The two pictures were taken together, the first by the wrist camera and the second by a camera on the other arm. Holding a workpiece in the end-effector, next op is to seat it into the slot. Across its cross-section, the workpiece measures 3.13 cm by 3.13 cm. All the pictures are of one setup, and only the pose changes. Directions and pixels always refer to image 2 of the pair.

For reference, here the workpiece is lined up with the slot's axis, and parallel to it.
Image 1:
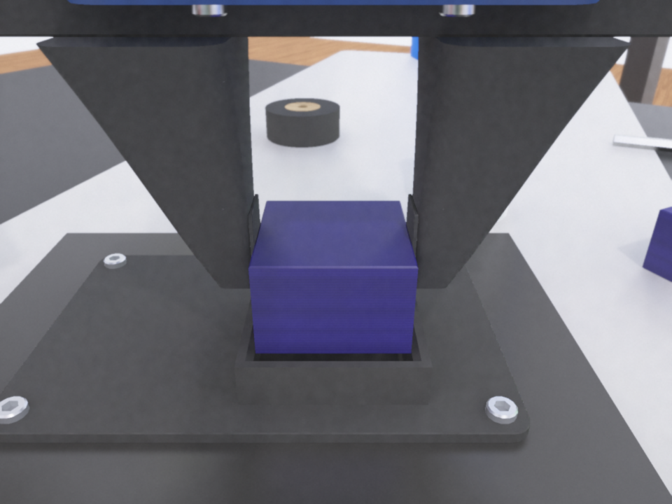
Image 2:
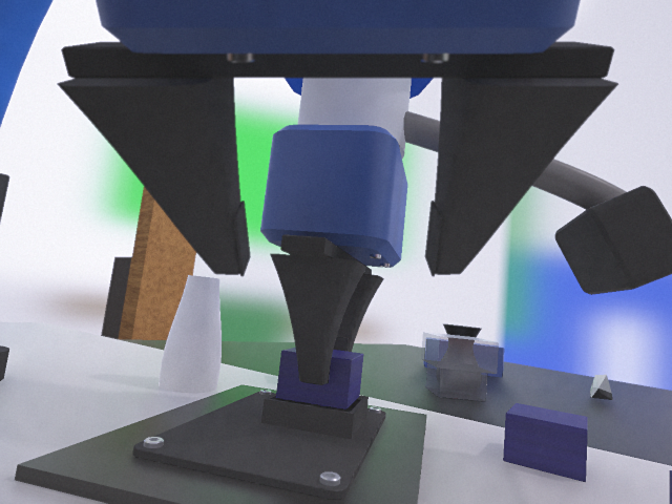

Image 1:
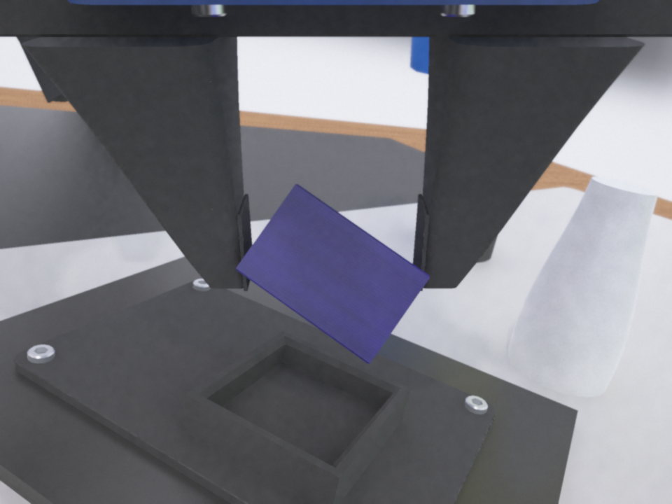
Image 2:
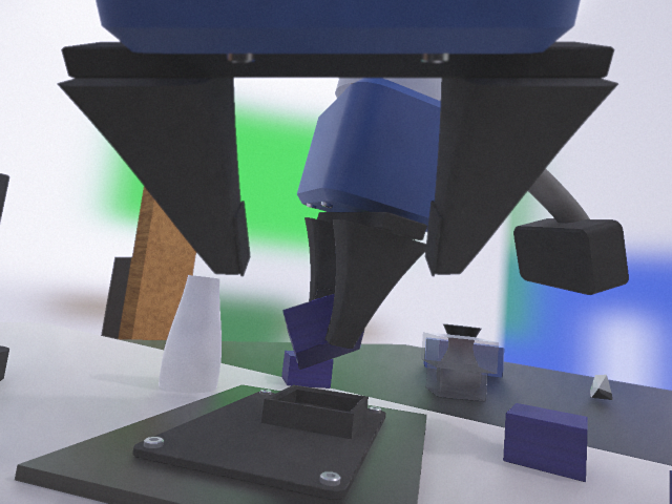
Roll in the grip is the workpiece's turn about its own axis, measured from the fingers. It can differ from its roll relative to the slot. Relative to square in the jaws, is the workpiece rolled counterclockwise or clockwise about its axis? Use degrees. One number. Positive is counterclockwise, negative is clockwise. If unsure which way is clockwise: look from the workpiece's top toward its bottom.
-3
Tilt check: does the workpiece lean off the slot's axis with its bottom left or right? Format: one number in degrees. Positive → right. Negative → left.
+25
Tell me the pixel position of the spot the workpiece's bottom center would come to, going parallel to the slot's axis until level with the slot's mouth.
(325, 399)

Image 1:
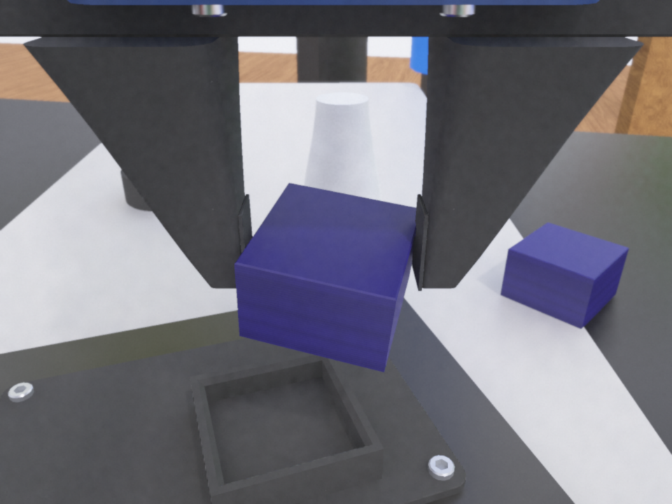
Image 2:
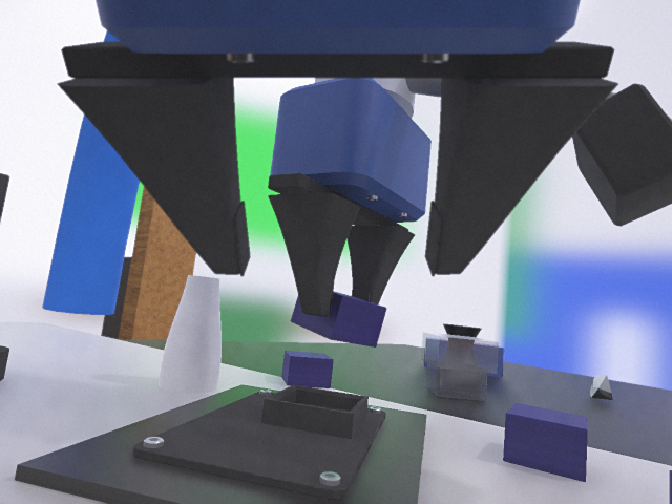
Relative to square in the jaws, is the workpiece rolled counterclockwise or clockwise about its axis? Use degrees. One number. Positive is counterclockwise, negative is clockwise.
-16
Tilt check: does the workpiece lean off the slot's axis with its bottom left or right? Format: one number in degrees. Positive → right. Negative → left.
-10
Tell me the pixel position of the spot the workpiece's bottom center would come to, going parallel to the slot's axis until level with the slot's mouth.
(326, 392)

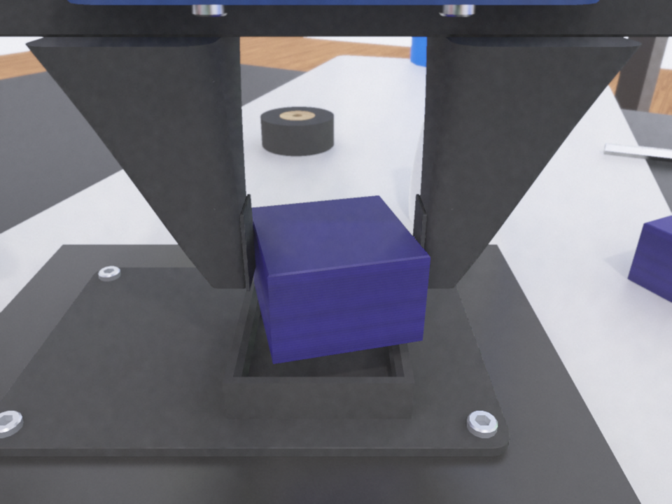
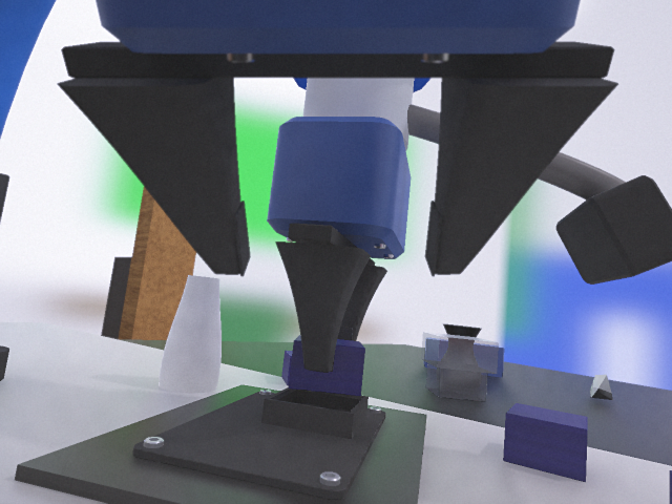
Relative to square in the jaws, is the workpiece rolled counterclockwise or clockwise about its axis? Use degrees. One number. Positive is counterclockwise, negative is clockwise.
+14
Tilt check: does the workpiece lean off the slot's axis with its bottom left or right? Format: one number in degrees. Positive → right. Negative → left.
0
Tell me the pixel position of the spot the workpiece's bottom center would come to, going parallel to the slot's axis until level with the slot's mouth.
(323, 396)

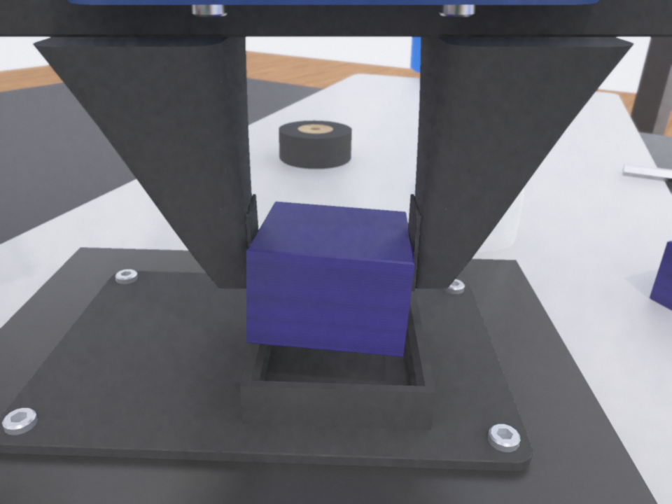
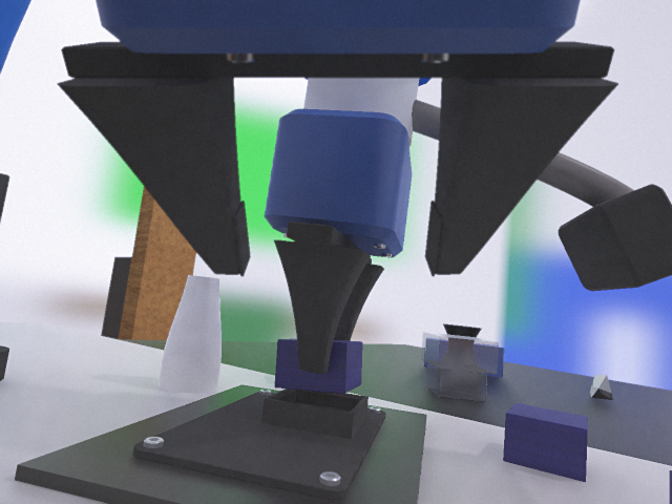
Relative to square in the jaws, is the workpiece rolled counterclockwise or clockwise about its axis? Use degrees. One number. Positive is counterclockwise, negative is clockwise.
-4
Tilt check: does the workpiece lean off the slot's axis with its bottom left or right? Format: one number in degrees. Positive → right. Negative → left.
+4
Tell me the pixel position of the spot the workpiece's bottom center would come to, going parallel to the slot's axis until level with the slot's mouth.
(318, 398)
